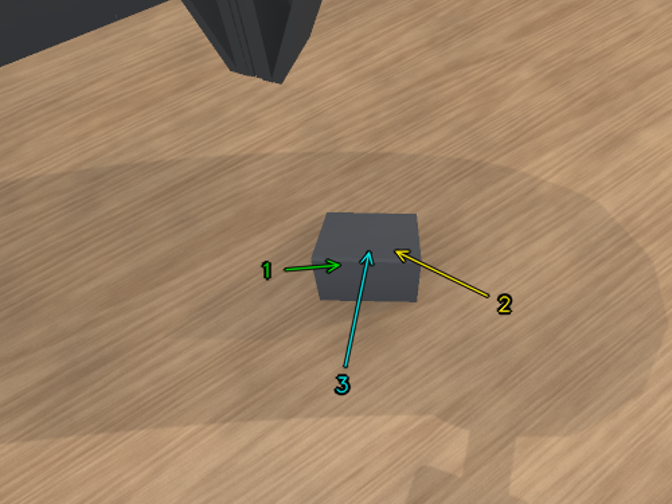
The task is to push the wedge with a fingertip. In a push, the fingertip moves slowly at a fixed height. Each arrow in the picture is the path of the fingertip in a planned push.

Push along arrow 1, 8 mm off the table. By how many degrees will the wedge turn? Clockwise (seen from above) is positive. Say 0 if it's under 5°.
0
